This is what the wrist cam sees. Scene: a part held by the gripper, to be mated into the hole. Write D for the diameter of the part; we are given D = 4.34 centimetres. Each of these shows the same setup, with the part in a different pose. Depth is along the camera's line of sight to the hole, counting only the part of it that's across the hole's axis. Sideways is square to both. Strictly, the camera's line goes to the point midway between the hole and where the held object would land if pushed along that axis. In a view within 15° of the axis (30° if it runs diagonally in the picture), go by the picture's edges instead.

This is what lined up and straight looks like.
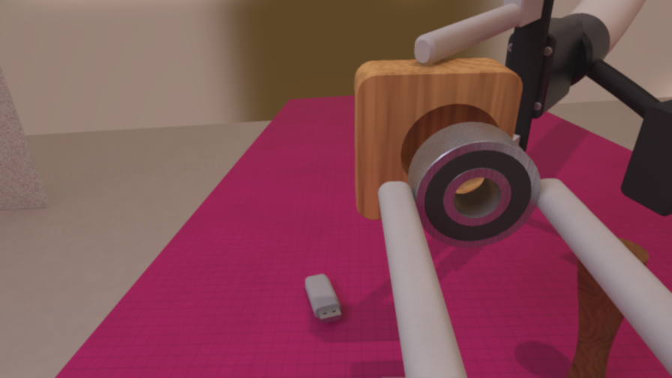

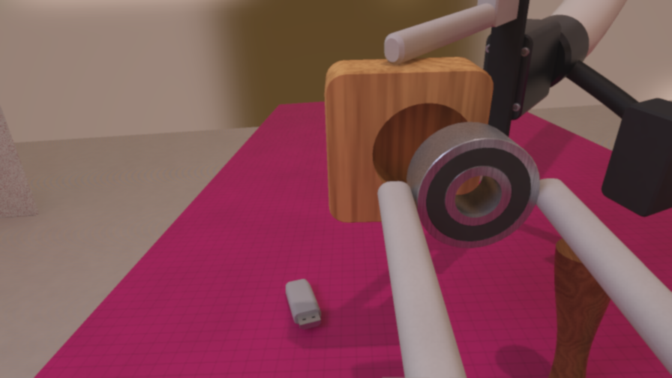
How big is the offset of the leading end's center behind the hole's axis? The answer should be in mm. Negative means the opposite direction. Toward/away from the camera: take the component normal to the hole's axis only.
8

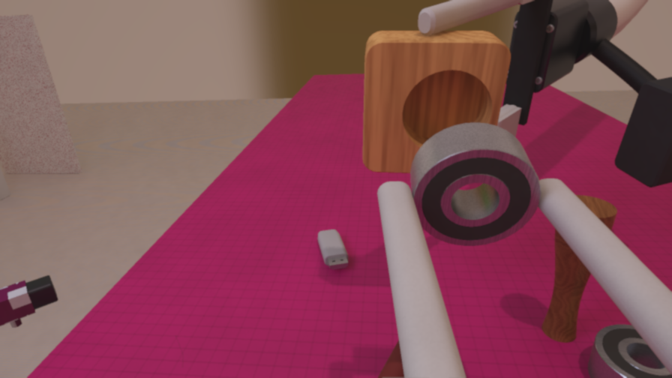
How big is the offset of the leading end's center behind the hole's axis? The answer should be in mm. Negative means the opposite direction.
2

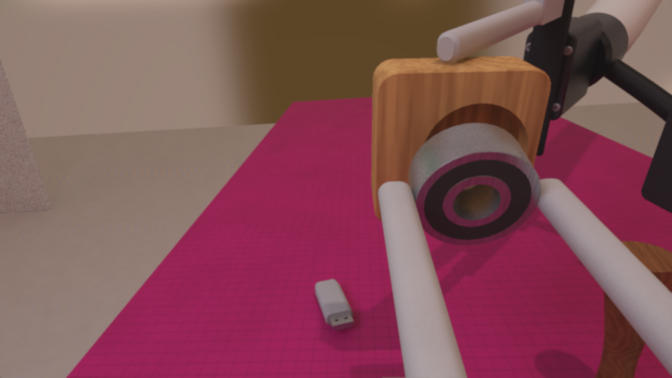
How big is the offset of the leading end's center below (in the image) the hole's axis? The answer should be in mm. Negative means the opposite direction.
1

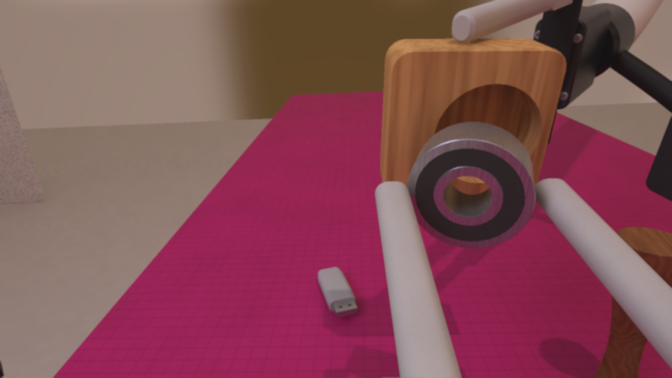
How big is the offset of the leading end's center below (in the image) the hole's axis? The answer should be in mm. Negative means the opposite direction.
9
